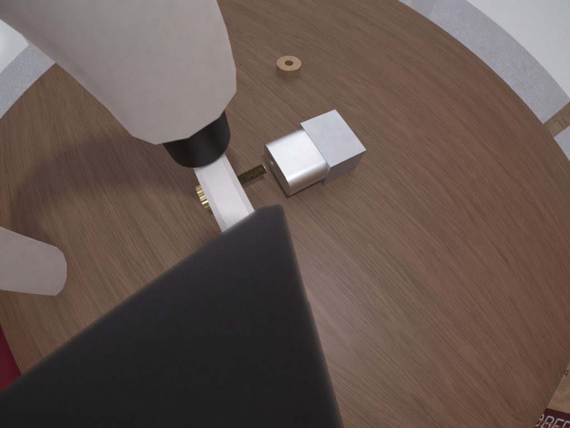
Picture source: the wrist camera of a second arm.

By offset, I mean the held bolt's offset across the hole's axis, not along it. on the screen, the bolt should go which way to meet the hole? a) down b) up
b
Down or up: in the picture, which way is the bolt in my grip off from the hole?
down
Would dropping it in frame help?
No
